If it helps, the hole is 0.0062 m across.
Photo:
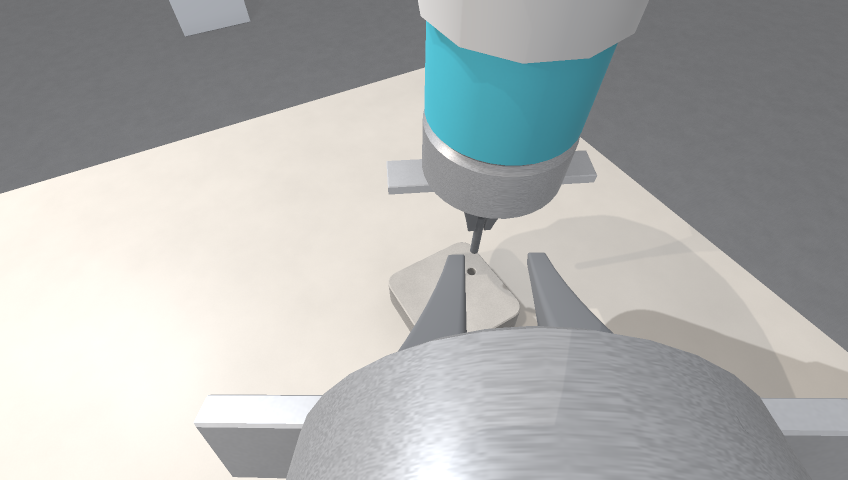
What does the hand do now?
Tilt the grasped pin's back end 2° to the left and 3° further from the camera, pivoting on its lower end. Shift the grasped pin 0.3 cm further from the camera. Then slide it straight in.
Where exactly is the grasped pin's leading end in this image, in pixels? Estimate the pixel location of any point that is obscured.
(474, 250)
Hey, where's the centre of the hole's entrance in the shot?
(471, 271)
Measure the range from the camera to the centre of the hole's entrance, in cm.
30.6 cm
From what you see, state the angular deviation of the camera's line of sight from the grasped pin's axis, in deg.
34°
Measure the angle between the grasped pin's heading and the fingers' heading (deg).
0°
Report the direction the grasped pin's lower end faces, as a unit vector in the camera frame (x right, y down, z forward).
[-0.02, 0.57, 0.82]
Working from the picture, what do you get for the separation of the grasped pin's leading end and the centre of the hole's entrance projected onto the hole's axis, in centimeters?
2.7 cm
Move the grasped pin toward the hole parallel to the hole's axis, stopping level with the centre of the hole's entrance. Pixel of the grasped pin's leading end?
(470, 274)
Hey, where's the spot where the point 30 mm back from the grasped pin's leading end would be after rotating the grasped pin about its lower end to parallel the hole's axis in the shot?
(478, 220)
